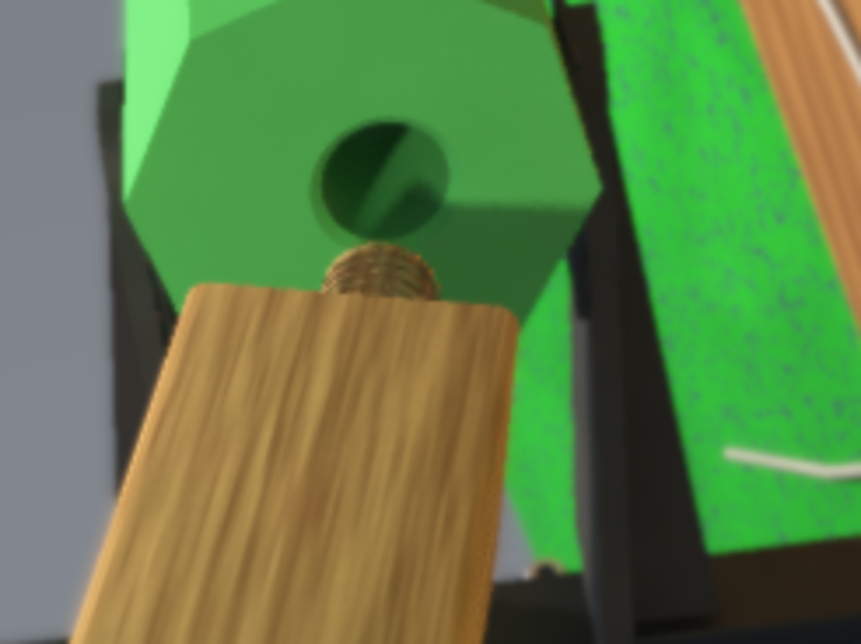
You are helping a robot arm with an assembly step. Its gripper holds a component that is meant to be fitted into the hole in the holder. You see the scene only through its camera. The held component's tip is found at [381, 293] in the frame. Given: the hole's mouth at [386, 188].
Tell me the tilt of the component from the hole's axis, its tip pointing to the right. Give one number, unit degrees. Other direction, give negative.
12

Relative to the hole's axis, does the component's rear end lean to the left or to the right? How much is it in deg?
12 degrees left

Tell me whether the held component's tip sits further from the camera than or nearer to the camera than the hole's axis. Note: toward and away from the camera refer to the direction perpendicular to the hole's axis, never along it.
further

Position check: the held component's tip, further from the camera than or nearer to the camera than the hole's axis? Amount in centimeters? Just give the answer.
0.24 cm further

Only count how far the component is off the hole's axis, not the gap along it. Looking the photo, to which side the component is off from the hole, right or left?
Left

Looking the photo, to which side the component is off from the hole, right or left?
Left
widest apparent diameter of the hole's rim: 131 px
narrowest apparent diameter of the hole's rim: 116 px
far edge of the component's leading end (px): [389, 343]
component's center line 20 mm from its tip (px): [345, 439]
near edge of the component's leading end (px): [373, 241]
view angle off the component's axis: 33 degrees
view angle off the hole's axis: 29 degrees
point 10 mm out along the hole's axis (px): [395, 248]
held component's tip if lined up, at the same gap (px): [398, 263]
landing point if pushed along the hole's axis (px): [370, 217]
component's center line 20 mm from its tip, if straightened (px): [402, 433]
